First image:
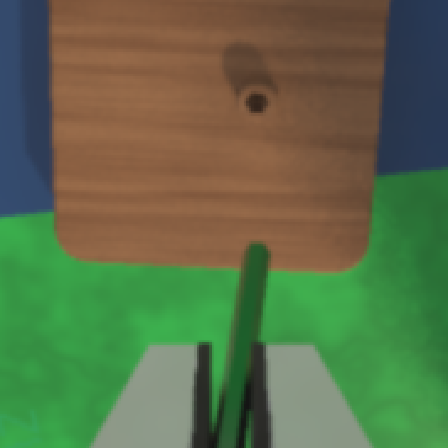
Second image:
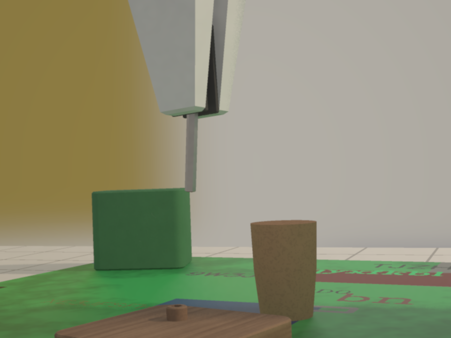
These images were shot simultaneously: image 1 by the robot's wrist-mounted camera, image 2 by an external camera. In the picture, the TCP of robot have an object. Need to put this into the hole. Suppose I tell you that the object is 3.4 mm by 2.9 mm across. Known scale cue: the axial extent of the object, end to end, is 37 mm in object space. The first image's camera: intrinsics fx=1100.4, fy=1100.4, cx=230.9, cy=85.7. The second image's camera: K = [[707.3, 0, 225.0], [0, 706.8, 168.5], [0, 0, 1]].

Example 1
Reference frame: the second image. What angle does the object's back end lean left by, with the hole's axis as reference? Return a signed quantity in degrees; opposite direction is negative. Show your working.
Tip at [190, 191]
20 mm back along its center line: [192, 125]
If it were straight, that would be at [188, 125]
The difference has a component of 4.0 px right
At about 3.34 px/mm, that's 4.0 / 3.34 = 1.2 mm
Its back end leans asin(1.2 / 20) = 3° that way, so its tip points left
=> -3
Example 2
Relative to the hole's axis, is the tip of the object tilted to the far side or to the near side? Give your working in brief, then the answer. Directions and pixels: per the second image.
If it were straight, the object would be seen about 89° from end-on
It's seen about 81° from end-on
Its back end leans 89 - 81 = 8° to the near side, so its tip points to the far side
=> far side
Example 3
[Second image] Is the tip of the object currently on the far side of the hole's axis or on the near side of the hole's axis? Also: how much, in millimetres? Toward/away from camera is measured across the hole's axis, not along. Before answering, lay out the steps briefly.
The second image: tip at [190, 191], hole at [176, 305]
The first image: tip at [257, 251], hole at [257, 103]
Let g be the gap along the axis, d the offset away from the second image's camera, and s the offset to the right in the second image
s ≈ 5.3 mm
In the second image it looks 33.7 mm out along the axis: 0.98 g + 0.18 d = 33.7
In the first image it looks 0.7 mm across the axis (right is positive): 0.78 d + 0.63 s = 0.7
Solving: g = 35.0 mm, d = -3.4 mm
=> 3.4 mm to the near side
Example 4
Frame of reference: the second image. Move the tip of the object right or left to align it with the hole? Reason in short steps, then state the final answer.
Tip at [190, 191], hole at [176, 305]
Gap along the axis ≈ 34.9 mm
Pushed straight in, it lands at [194, 307]
Its miss has a component of 17.5 px right
Scale that way ≈ 3.31 px/mm
Offset = 17.5 / 3.31 = 5.3 mm
=> left
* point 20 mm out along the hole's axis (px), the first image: [255, 156]
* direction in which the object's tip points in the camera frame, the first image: [0.11, -0.47, 0.88]
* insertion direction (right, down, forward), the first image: [0.03, -0.35, 0.94]
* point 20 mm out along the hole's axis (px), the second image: [174, 240]
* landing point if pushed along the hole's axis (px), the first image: [260, 141]
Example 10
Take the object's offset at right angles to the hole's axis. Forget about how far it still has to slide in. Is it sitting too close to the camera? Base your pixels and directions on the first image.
No
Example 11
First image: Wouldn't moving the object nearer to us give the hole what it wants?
Yes
